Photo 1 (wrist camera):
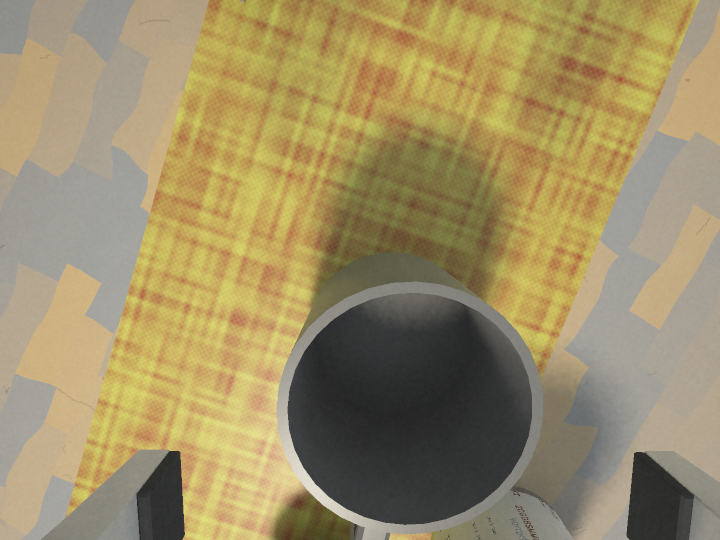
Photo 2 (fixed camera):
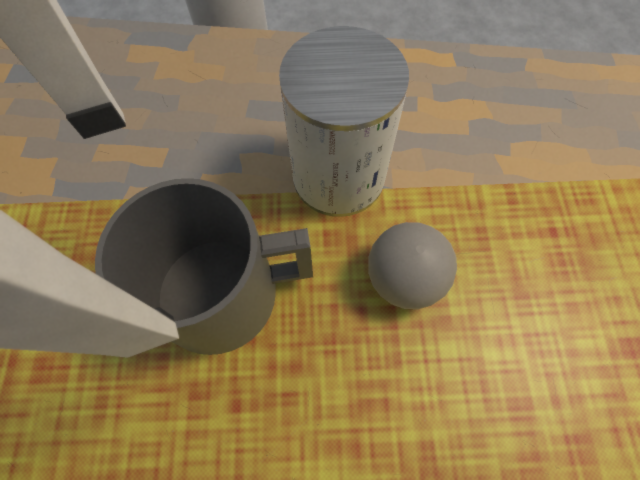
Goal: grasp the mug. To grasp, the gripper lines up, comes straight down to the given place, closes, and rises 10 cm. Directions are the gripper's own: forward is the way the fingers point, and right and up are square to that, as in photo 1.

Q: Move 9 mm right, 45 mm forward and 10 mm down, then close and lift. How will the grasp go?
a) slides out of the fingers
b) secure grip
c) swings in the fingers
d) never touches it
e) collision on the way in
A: d

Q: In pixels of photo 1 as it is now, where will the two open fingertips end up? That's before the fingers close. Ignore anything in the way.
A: (268, 432) and (569, 433)
